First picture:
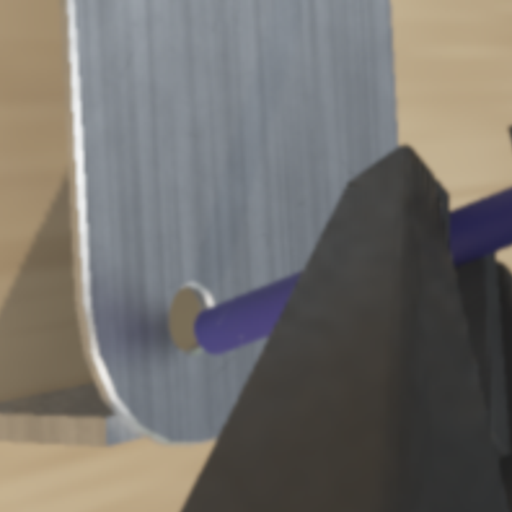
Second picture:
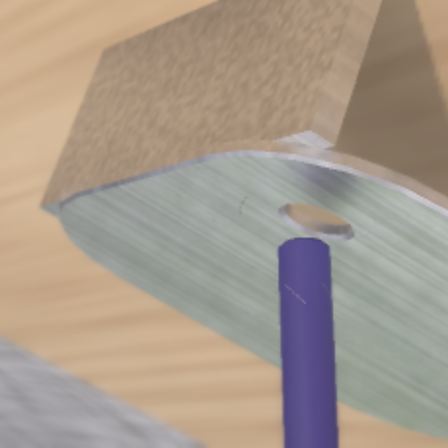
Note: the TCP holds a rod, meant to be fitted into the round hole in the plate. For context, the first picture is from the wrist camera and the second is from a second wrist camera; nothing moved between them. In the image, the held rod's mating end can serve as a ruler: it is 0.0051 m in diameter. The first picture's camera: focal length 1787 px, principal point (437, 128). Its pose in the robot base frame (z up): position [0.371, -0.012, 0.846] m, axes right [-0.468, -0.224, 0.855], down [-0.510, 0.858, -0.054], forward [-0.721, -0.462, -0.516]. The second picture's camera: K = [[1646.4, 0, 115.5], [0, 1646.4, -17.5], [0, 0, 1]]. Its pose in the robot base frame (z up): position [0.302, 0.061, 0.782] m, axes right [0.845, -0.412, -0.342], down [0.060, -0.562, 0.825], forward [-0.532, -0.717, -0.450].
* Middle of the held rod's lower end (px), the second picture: (303, 245)
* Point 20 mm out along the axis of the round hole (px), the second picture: (255, 410)
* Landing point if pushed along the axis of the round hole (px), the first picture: (186, 332)
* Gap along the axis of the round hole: 0.003 m
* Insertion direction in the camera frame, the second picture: [0.34, -0.83, 0.45]

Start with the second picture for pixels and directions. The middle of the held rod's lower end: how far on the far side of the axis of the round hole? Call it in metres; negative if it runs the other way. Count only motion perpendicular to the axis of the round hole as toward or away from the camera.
-0.002
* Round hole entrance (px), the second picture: (316, 222)
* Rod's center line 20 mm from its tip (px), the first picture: (333, 285)

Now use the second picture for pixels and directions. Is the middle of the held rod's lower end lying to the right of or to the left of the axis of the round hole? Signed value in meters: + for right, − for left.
-0.001
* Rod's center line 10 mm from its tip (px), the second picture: (307, 344)
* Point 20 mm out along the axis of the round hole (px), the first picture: (344, 319)
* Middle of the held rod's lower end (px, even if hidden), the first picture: (210, 332)

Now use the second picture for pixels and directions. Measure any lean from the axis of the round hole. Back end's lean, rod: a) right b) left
a

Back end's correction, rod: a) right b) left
b
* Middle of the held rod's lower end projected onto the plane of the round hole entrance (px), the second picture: (313, 214)
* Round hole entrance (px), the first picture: (192, 318)

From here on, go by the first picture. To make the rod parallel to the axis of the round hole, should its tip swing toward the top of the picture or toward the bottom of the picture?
Up

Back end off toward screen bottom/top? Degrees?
Toward screen top, 13.9°
